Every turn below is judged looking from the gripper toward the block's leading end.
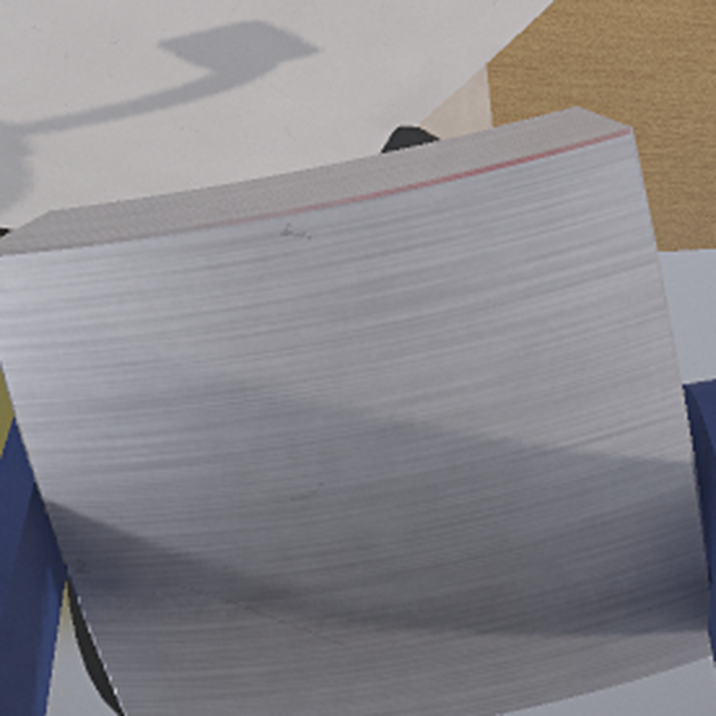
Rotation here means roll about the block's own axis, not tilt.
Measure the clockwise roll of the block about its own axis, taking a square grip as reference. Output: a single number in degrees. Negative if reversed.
-10
